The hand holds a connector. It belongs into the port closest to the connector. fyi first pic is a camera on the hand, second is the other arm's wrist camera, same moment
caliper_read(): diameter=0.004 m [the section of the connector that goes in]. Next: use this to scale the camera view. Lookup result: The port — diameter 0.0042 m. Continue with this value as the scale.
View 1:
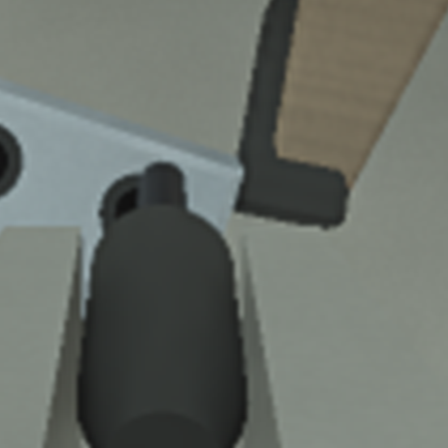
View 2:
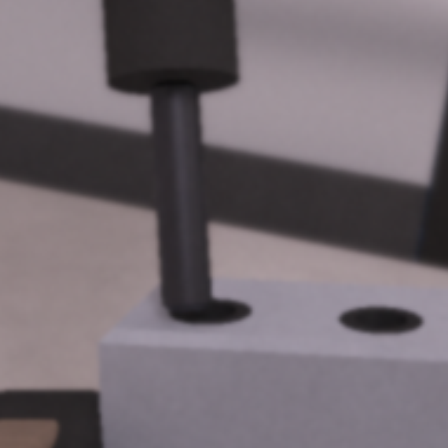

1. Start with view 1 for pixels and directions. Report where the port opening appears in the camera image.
(139, 213)
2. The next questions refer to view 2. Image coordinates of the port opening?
(210, 311)
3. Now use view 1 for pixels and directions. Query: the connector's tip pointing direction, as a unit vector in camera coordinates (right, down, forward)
[0.00, -0.17, 0.98]
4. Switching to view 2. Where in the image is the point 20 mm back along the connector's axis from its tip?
(172, 58)
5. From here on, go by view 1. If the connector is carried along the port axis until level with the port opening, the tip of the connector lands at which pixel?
(162, 180)
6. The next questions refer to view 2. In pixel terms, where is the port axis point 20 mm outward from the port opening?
(206, 63)
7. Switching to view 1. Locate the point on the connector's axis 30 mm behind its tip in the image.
(162, 354)
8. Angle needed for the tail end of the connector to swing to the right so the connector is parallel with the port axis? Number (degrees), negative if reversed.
-1
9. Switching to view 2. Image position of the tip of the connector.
(187, 310)
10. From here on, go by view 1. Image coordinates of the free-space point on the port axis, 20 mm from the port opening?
(127, 243)
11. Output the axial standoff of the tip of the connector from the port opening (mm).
1.1 mm
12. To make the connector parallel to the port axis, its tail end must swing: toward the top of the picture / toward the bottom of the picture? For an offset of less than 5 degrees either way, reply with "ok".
up
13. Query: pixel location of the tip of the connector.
(162, 181)
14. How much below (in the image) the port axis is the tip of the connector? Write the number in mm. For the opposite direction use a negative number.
-2.8
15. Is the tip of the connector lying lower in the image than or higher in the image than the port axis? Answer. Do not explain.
higher
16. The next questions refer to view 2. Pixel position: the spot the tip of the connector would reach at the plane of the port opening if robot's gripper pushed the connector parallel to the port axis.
(188, 323)
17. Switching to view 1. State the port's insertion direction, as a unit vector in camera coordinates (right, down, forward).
[0.03, 0.11, 0.99]
